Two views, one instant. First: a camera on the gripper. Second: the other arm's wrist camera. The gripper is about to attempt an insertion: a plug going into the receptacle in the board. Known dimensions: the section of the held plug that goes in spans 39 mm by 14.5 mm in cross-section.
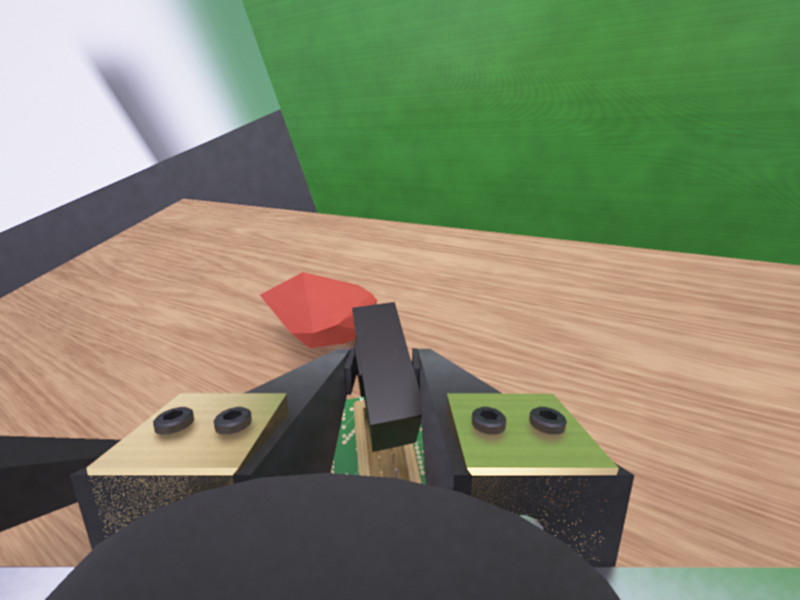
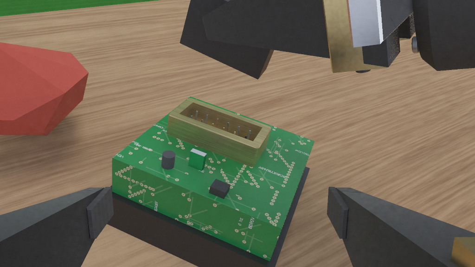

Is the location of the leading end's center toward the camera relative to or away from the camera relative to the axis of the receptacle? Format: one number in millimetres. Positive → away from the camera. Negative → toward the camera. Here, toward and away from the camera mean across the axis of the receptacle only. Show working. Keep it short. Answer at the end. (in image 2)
Image 2: leading end at [223, 56], receptacle at [221, 120]
Image 1: leading end at [383, 392], receptacle at [385, 447]
Let g be the gap along the axis, d the offset away from image 2's camera, and s the offset to the right in image 2
s ≈ -4.4 mm
In image 2 it looks 29.1 mm out along the axis: 0.86 g + 0.51 d + 0.01 s = 29.1
In image 1 it looks -0.2 mm across the axis (right is positive): 0.91 d + 0.42 s = -0.2
Solving: g = 32.8 mm, d = 1.8 mm
So: 1.8
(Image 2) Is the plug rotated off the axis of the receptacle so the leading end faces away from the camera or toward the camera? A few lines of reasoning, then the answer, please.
Leading end at [223, 56]
10 mm back along its center line: [230, 36]
If it were straight, that would be at [227, 35]
The difference has a component of 0.3 px toward the camera
At about 0.69 px/mm, that's 0.3 / 0.69 = 0.4 mm
Its rear end leans asin(0.4 / 10) = 2° that way, so its leading end points away from the camera
So: away
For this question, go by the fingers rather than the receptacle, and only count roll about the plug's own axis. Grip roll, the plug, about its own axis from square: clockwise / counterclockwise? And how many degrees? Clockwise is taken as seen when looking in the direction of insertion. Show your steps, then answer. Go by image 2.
Across its leading end, its midline runs from [186, 39] to [262, 74]
Square in the fingers, that would run from [191, 37] to [258, 77]
So it's rolled about 12° counterclockwise
So: 12° counterclockwise
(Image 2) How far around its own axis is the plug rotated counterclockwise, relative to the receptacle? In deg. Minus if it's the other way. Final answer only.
3
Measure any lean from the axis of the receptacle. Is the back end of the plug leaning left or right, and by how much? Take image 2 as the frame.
Right, 8°
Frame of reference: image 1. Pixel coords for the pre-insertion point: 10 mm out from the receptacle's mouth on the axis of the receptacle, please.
[385, 435]
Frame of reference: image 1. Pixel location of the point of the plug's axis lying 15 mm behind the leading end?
[383, 372]
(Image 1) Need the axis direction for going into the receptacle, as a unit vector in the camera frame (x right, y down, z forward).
[-0.02, 0.76, 0.65]
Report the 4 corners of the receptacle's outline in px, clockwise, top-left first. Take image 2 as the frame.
[179, 113], [193, 102], [262, 127], [253, 141]
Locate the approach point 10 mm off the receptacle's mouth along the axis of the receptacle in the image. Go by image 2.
[224, 103]
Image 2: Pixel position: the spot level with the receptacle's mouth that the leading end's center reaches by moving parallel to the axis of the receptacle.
[213, 117]
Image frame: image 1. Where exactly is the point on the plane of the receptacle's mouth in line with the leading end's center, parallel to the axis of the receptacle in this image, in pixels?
[384, 436]
